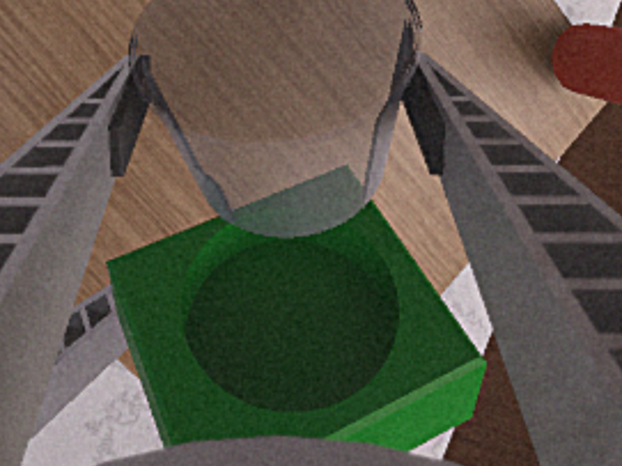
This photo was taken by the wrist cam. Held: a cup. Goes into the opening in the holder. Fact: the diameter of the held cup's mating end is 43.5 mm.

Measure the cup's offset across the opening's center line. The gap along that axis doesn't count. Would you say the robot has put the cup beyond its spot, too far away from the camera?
Yes

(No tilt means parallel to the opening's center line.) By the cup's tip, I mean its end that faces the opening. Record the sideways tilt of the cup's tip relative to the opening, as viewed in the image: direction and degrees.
Right, 5.2°

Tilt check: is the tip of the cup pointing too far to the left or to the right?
right
